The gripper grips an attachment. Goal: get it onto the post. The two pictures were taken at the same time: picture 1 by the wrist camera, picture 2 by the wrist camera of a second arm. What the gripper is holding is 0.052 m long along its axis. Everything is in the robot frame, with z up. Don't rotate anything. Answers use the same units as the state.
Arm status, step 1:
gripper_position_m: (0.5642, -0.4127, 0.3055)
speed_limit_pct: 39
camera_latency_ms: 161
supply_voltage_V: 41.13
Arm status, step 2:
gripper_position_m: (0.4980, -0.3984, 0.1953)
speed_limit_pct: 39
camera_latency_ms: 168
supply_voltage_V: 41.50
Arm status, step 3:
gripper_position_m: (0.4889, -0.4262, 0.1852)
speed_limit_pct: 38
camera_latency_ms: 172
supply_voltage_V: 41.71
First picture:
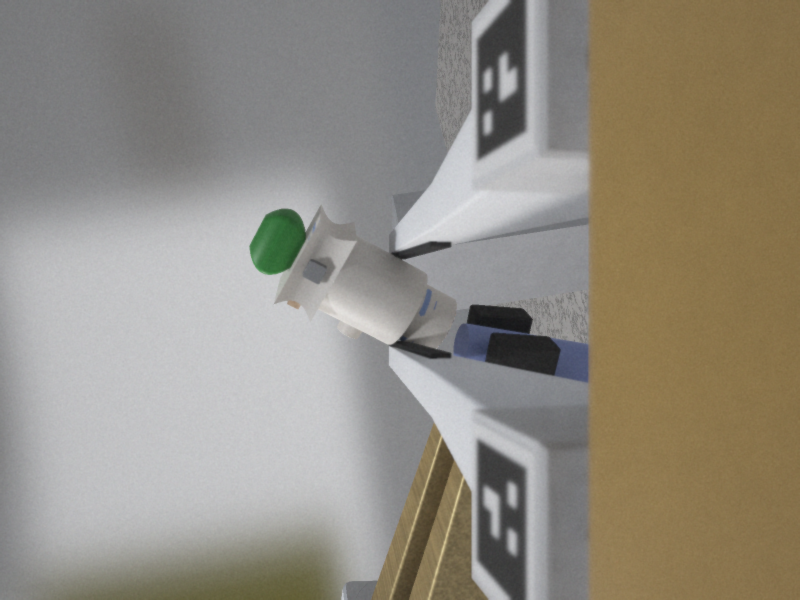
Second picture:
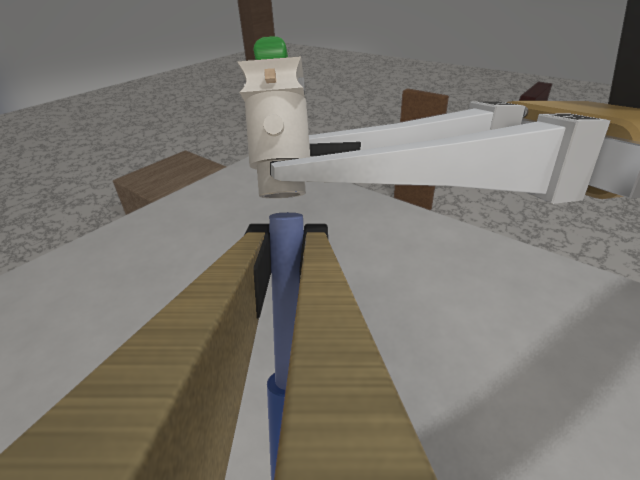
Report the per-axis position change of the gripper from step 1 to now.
(-0.0753, -0.0135, -0.1203)

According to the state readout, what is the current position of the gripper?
(0.4889, -0.4262, 0.1852)
